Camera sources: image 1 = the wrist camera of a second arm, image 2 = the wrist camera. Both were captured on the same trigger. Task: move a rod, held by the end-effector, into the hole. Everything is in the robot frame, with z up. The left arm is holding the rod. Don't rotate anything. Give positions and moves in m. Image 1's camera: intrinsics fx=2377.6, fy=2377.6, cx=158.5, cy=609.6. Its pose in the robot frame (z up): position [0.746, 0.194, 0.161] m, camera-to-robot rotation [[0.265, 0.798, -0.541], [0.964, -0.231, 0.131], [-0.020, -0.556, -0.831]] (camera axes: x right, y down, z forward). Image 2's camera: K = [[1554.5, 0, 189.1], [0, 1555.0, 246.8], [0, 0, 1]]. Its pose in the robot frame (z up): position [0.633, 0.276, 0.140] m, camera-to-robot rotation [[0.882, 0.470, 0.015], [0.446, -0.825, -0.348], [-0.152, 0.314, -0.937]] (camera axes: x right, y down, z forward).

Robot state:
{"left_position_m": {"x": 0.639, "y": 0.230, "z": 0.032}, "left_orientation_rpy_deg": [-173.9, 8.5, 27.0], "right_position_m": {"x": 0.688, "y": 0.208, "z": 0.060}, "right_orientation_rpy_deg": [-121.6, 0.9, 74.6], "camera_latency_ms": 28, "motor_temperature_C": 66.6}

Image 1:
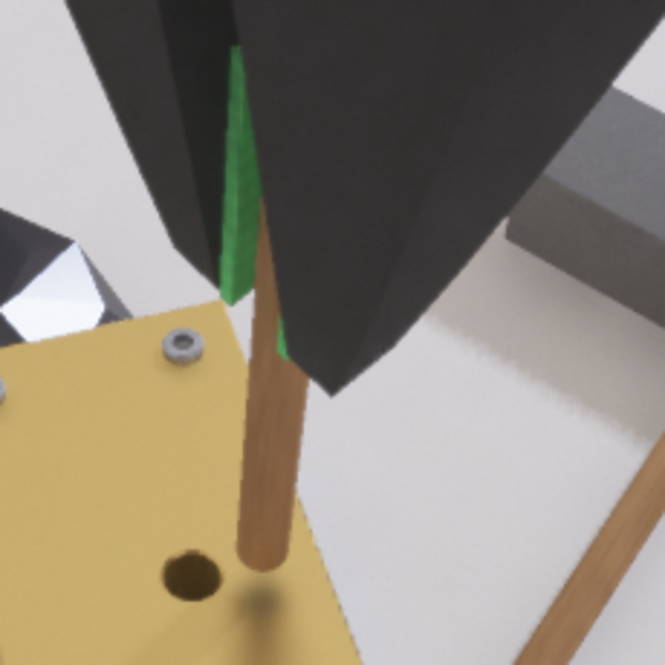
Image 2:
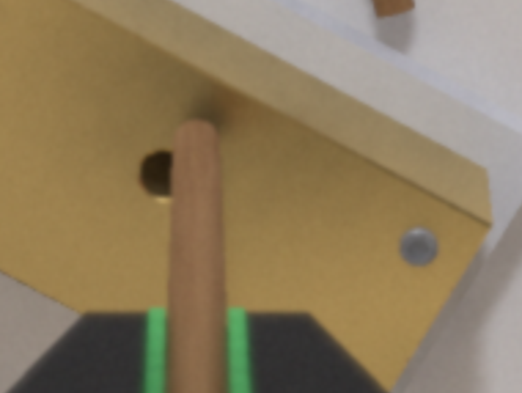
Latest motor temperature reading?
66.6 C

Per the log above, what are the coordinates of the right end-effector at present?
{"x": 0.688, "y": 0.208, "z": 0.060}

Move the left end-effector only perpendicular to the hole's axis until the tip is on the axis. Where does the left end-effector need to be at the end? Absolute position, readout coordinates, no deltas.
{"x": 0.638, "y": 0.224, "z": 0.032}

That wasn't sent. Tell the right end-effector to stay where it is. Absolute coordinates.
{"x": 0.688, "y": 0.208, "z": 0.060}
